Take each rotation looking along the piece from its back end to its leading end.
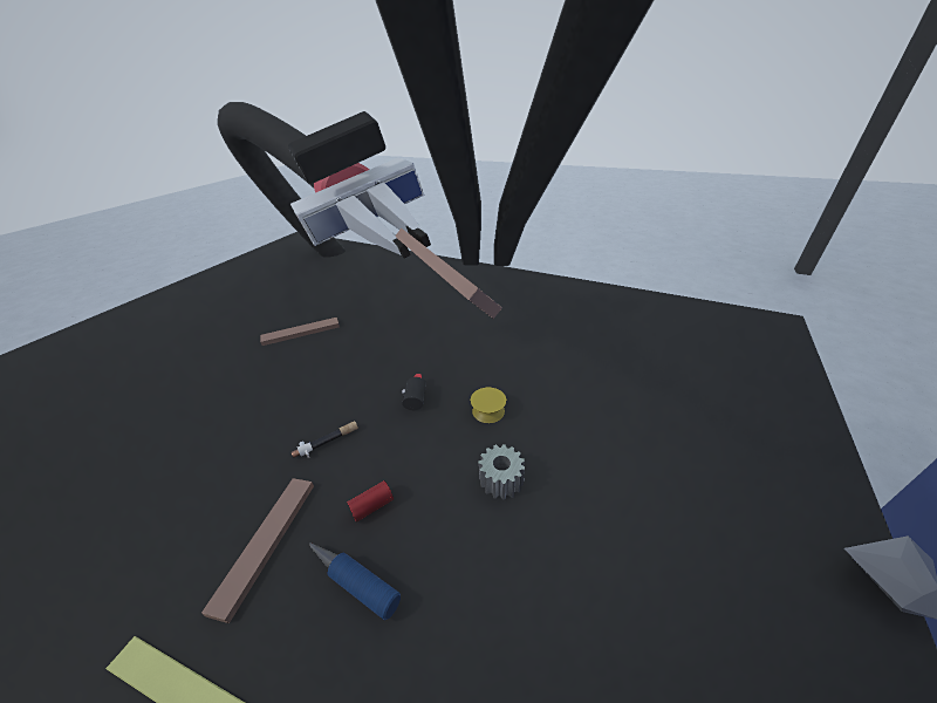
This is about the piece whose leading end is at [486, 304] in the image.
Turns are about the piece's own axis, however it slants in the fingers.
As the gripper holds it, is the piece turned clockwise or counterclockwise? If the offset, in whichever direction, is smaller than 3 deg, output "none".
Clockwise
